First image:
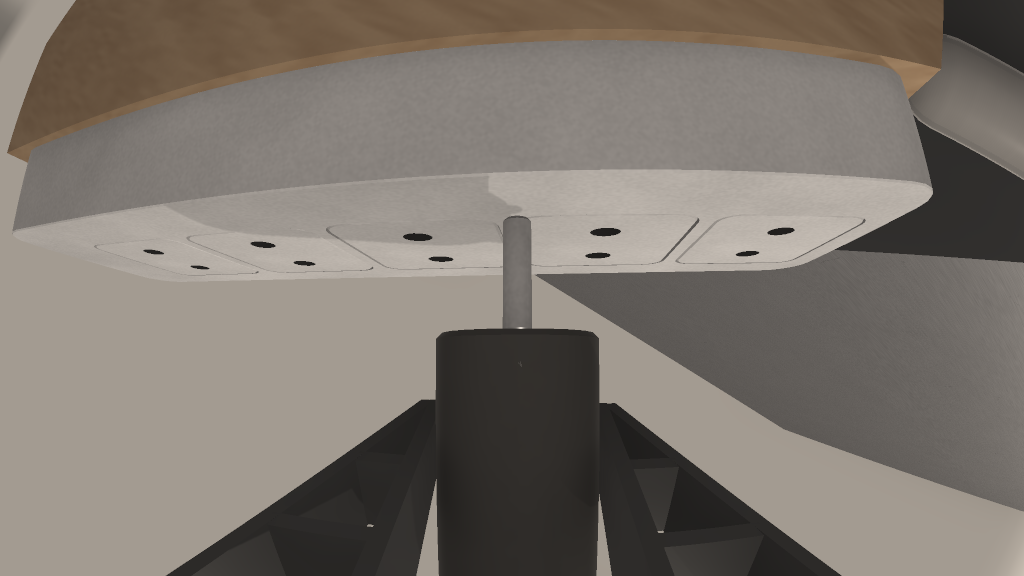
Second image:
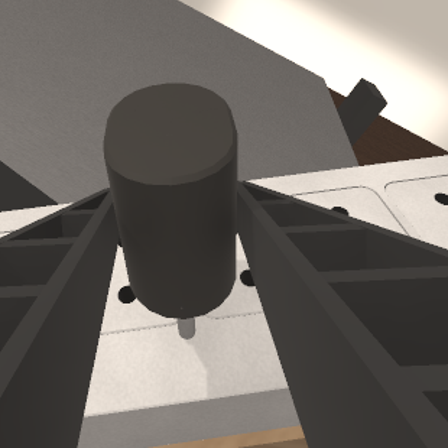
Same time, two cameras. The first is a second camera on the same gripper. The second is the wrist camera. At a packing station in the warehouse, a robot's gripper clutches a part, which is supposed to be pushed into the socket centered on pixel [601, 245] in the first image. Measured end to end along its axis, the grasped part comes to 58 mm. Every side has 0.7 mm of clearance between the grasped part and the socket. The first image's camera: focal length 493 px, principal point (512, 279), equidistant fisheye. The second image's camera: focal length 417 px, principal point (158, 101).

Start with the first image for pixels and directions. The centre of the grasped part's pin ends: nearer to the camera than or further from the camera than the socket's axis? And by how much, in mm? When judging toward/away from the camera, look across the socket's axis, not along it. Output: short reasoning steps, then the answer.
The first image: tip at (517, 235), socket at (601, 245)
The second image: tip at (184, 297), socket at (126, 265)
Let g be the gap along the axis, d the offset away from the first image's camera, and s the offset to the right in the first image
s ≈ -15.7 mm
In the first image it looks -2.4 mm out along the axis: 0.97 g + 0.24 d + 0.02 s = -2.4
In the second image it looks -11.6 mm out along the axis: 0.61 g + 0.78 d + 0.1 s = -11.6
Solving: g = 1.3 mm, d = -13.9 mm
Answer: nearer, 13.9 mm
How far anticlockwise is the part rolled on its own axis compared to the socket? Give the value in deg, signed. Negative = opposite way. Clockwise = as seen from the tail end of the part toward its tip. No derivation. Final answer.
-5
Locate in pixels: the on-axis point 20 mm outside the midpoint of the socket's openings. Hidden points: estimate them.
(604, 344)
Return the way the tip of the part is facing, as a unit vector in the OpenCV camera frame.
[0.00, -0.98, 0.18]
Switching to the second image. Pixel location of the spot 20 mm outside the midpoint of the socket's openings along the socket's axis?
(117, 219)
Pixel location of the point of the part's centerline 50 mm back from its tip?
(171, 155)
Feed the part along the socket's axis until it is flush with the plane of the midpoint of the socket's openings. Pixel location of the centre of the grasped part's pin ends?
(185, 300)
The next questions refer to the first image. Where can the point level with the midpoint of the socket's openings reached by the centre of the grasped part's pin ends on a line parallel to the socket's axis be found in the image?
(517, 227)
